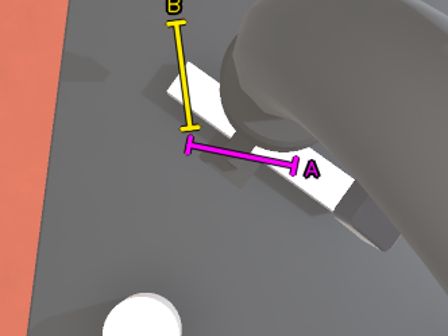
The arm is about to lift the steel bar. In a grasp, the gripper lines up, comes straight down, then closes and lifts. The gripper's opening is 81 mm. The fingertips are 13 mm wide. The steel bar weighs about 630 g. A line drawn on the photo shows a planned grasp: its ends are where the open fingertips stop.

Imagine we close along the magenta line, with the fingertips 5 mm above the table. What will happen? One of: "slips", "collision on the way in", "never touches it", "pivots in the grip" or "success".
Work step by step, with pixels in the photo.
Open fingertips: [189, 144] and [294, 165]
Way in: a finger hits the steel bar at [302, 176].
Answer: collision on the way in
